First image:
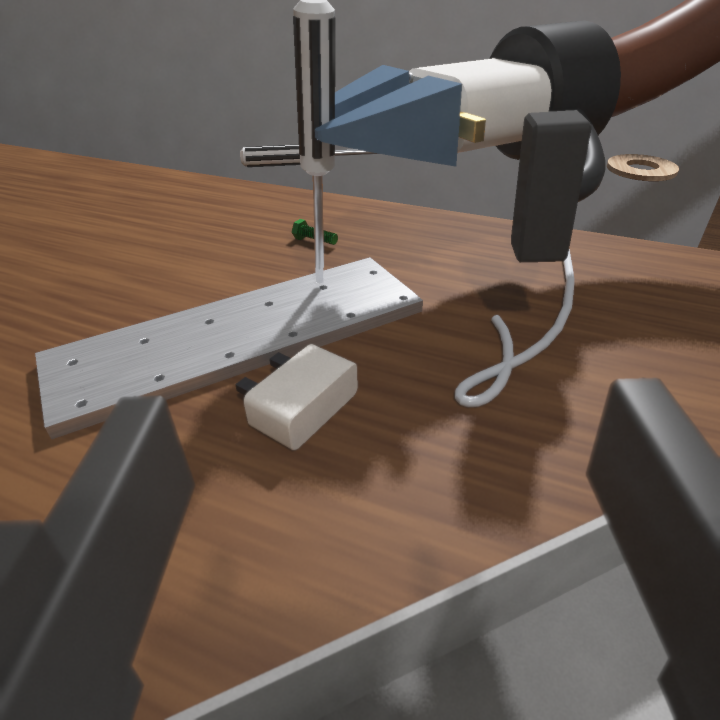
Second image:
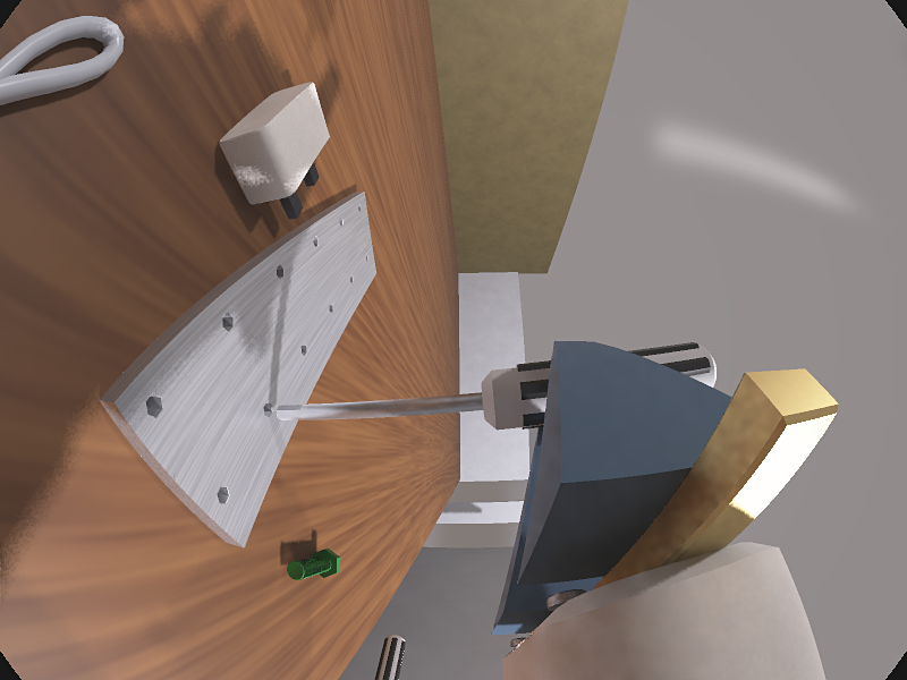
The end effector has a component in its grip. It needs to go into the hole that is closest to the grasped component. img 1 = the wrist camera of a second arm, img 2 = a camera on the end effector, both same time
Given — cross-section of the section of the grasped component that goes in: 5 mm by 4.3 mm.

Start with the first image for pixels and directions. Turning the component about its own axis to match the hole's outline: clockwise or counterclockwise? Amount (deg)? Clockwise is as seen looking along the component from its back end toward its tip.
Hard to tell from this view: somewhere between 7° clockwise and 21° counterclockwise. I'd look again from closer, or from another side.
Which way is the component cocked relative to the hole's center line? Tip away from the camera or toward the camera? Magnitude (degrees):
5° away
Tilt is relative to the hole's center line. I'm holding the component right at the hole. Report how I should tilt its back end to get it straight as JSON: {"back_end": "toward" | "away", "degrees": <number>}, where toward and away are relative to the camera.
{"back_end": "away", "degrees": 5}
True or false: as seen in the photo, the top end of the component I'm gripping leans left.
False
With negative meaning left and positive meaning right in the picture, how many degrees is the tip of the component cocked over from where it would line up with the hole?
-2°
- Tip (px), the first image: [319, 281]
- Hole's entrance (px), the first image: [323, 287]
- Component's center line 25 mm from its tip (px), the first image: [319, 243]
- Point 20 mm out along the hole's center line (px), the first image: [321, 256]
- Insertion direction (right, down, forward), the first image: [0.02, 0.78, 0.63]
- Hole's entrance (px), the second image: [268, 409]
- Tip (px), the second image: [279, 412]
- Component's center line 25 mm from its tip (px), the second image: [346, 410]
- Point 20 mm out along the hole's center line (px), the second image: [321, 412]
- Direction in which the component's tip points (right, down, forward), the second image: [-0.99, 0.11, 0.12]
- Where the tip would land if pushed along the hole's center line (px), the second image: [271, 412]
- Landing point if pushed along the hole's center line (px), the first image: [320, 286]
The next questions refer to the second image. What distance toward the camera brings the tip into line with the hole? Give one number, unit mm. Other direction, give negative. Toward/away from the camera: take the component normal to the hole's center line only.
2.1
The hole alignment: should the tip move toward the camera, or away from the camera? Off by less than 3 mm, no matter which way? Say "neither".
neither
